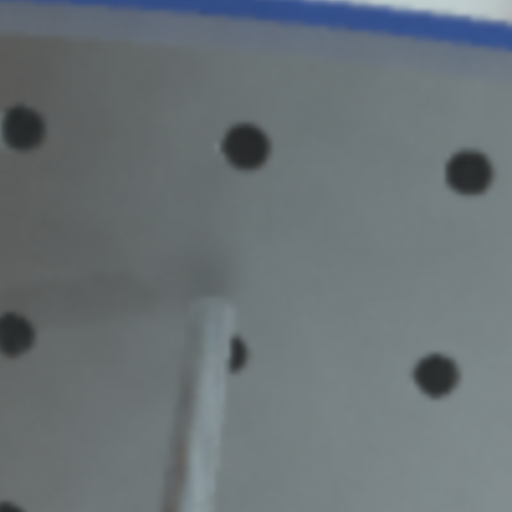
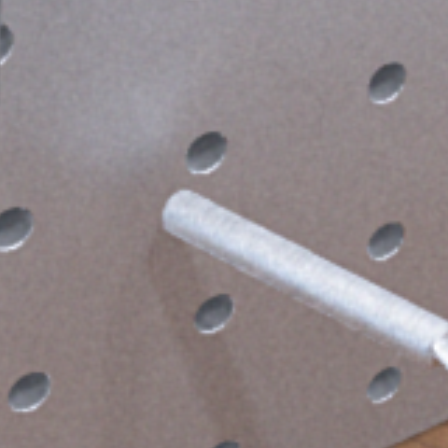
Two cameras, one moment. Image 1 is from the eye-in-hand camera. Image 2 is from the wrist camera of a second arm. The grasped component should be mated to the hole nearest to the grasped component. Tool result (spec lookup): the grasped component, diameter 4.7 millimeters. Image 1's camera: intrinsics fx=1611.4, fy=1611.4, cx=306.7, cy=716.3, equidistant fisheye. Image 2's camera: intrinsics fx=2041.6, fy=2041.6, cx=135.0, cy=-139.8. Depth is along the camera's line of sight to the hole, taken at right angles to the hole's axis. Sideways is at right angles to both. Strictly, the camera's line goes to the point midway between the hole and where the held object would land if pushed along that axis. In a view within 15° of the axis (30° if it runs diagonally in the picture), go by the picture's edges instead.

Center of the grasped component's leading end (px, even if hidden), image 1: (211, 310)
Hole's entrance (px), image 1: (223, 353)
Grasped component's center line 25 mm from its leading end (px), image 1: (187, 491)
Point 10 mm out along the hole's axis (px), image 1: (219, 390)
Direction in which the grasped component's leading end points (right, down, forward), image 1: [0.05, -0.83, 0.56]
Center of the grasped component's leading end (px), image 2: (174, 208)
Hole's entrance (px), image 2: (206, 152)
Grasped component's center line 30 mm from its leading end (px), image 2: (420, 336)
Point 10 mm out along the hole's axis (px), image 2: (255, 206)
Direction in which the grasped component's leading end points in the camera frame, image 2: [-0.76, -0.30, 0.57]
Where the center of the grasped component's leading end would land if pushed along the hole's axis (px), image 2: (154, 185)
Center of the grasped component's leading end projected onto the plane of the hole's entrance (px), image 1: (213, 296)
